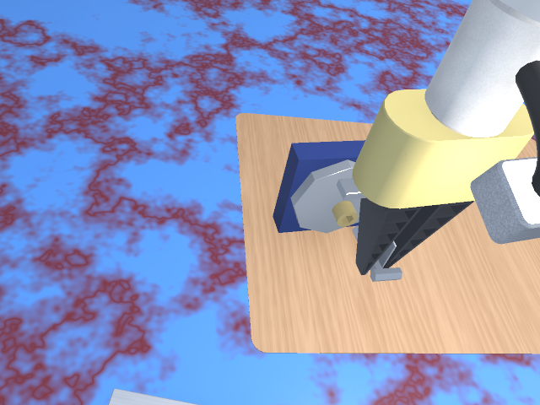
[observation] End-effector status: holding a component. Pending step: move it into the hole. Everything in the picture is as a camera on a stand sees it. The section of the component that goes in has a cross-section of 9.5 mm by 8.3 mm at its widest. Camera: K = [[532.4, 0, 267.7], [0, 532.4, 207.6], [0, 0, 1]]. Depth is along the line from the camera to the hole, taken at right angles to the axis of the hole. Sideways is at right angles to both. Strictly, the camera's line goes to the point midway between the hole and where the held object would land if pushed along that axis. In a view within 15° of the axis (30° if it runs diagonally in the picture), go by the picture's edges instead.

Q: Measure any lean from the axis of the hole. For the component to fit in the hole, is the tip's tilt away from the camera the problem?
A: Yes
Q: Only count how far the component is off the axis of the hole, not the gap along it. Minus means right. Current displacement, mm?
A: -3.8 mm
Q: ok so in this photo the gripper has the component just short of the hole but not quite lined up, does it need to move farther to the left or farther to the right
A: farther to the left
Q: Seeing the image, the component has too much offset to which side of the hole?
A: The right
